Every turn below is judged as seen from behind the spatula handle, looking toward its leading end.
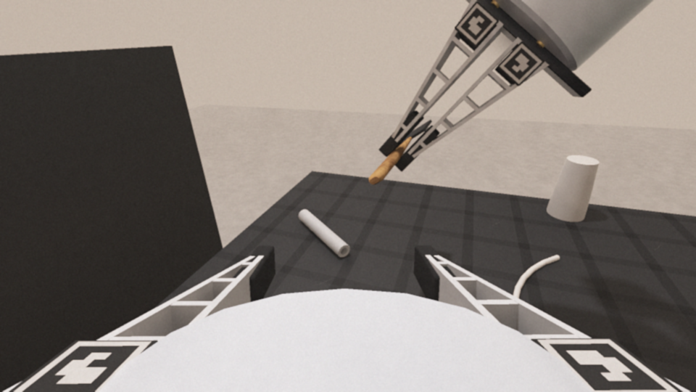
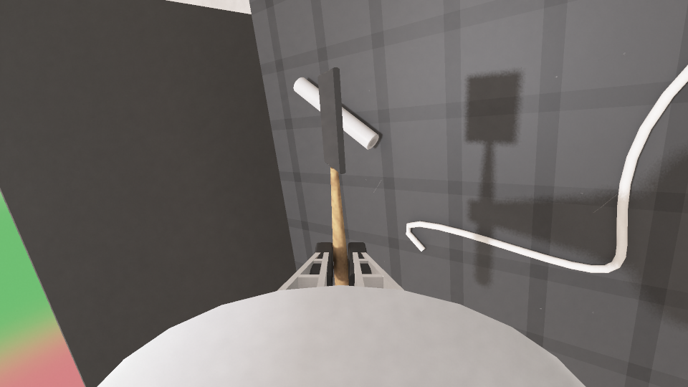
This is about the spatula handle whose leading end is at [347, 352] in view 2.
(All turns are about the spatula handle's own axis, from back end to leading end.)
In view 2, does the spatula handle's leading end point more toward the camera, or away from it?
away

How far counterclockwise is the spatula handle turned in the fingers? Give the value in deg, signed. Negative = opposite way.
15

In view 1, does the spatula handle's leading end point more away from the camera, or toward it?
toward
